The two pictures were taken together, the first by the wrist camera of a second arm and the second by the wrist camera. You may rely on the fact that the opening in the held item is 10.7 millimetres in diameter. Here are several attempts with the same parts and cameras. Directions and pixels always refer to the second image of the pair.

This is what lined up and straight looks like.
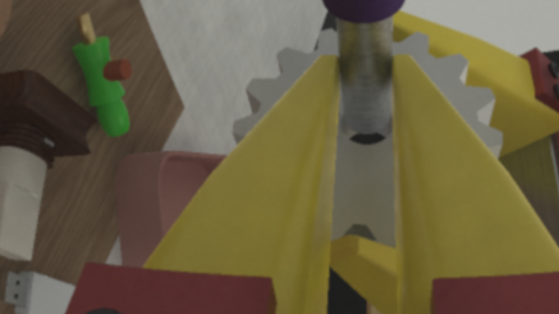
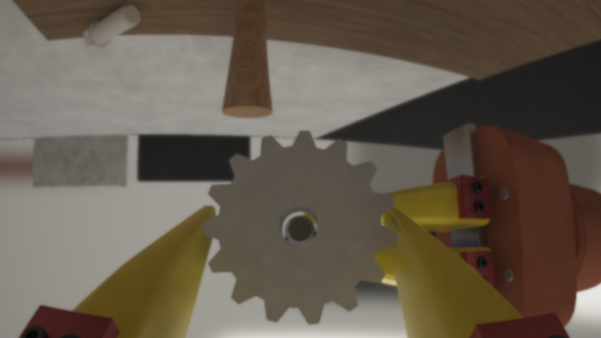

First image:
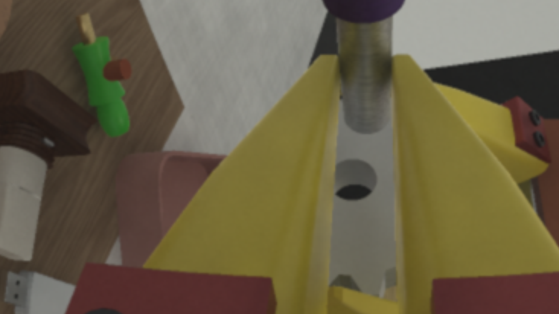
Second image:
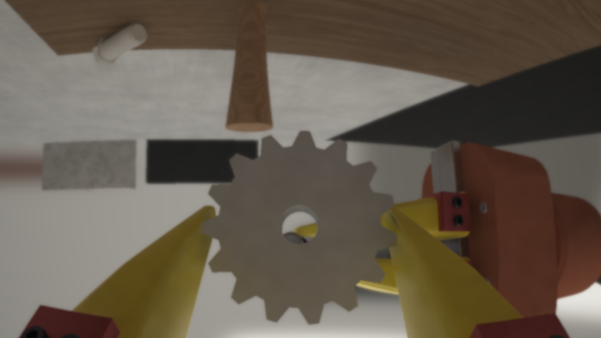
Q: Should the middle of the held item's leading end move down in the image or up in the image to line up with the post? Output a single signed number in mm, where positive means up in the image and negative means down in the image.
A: -3
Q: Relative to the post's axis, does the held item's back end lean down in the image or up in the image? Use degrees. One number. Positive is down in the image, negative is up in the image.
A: 0
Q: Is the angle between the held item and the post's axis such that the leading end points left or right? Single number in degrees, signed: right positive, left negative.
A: -1

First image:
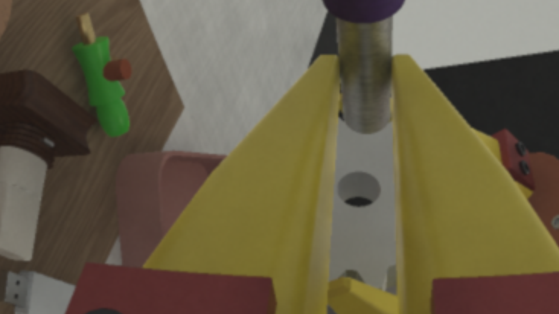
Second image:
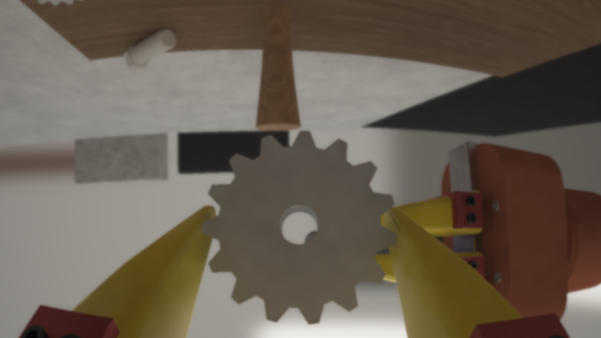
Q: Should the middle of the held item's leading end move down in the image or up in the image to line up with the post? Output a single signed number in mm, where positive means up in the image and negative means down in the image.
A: -3
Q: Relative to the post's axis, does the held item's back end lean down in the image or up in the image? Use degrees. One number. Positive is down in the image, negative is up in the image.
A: -2
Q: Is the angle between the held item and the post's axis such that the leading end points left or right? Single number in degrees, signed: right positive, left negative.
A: -7
